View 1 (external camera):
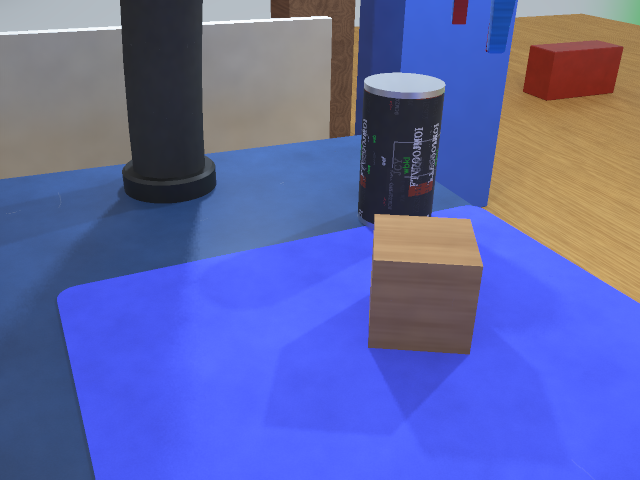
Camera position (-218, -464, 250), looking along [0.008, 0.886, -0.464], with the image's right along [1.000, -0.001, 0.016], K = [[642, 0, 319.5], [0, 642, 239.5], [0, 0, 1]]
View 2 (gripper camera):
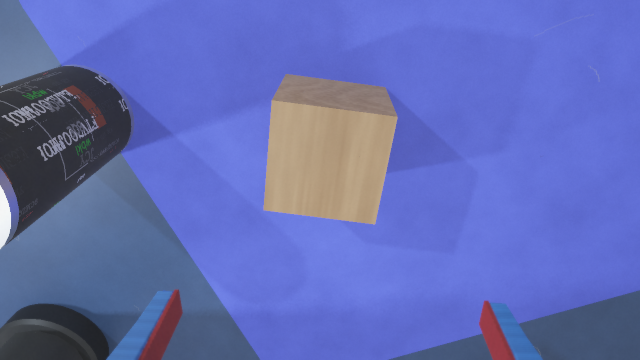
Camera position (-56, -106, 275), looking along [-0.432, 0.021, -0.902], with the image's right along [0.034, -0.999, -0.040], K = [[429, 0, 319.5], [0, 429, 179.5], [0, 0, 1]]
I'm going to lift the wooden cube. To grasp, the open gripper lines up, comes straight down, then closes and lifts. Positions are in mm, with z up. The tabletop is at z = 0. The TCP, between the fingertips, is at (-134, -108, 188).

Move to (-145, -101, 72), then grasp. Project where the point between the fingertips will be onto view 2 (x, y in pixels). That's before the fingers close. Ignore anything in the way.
(319, 165)

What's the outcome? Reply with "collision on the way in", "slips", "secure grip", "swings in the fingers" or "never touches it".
never touches it

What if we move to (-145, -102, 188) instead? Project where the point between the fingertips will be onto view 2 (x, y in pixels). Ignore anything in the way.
(305, 336)

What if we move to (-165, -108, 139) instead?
(328, 280)

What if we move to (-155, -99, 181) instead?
(299, 341)

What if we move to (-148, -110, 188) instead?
(336, 346)

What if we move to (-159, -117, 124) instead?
(351, 247)

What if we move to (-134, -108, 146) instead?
(331, 221)

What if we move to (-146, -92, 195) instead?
(265, 355)

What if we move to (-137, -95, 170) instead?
(288, 270)
